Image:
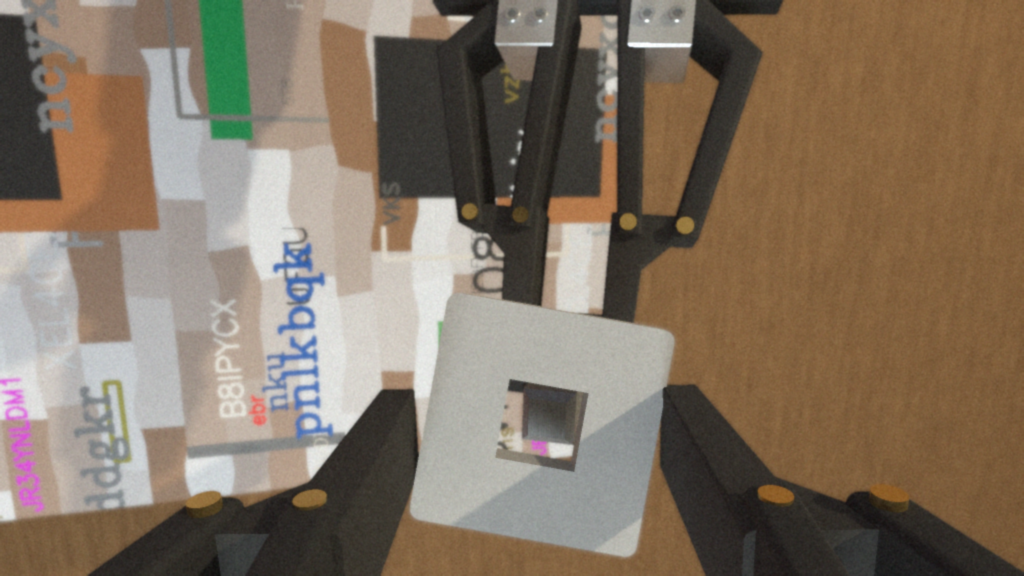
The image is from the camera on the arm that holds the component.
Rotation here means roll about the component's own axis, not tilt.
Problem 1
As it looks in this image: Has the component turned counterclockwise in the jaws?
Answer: No

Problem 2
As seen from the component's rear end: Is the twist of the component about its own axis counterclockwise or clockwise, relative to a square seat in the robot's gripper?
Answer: Clockwise

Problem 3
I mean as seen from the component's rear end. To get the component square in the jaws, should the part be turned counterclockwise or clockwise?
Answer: Counterclockwise

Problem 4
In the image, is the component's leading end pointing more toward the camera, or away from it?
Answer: Away

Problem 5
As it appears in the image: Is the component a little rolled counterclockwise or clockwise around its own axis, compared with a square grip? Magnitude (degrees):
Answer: 11.6° clockwise
